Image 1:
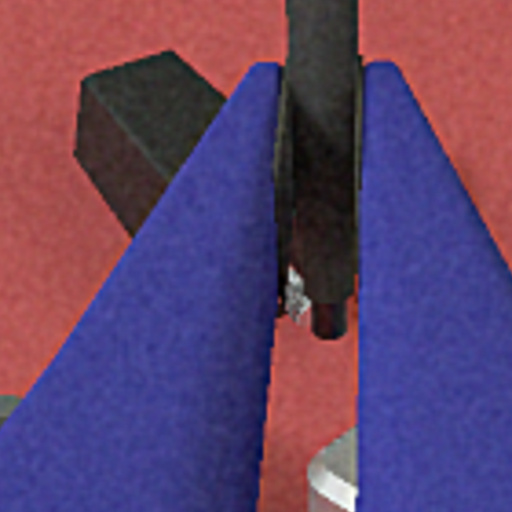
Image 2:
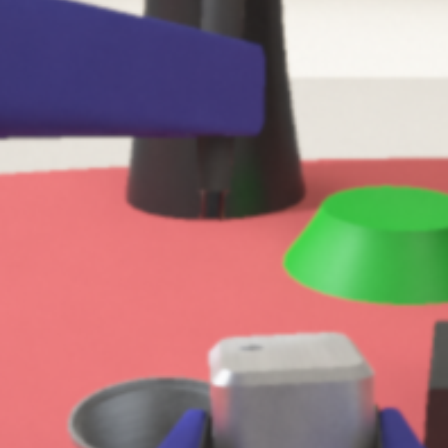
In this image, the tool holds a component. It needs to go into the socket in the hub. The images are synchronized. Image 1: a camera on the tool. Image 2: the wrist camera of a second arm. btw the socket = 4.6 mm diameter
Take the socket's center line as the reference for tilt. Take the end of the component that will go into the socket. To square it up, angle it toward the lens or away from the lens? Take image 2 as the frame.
Away from the lens

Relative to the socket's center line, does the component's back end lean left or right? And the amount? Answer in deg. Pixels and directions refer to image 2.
Right, 5°

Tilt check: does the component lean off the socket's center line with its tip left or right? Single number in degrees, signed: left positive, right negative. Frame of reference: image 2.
5

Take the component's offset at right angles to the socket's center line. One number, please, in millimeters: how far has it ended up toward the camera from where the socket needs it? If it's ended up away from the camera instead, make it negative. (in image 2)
-7 mm

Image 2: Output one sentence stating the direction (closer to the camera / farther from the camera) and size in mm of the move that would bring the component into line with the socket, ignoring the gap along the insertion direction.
Move it 7 mm closer to the camera.

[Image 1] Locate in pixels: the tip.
[329, 331]

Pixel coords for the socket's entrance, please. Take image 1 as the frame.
[410, 478]

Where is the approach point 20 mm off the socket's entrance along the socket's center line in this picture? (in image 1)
[409, 344]

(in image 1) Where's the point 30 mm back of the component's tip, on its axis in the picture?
[323, 80]

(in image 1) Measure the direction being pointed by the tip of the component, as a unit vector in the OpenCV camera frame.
[0.00, 0.91, 0.41]

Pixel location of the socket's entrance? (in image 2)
[251, 347]

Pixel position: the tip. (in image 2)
[211, 220]

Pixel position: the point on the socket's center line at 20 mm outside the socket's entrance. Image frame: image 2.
[246, 232]

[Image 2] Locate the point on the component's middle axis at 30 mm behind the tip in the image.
[220, 52]

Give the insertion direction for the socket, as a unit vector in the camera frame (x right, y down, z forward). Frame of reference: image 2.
[0.03, 0.96, 0.28]

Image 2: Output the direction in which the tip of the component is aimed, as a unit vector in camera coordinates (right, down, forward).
[-0.05, 0.98, 0.20]

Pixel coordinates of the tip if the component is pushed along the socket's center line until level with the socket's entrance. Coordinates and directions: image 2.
[217, 342]

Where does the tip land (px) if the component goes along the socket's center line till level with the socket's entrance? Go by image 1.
[335, 478]
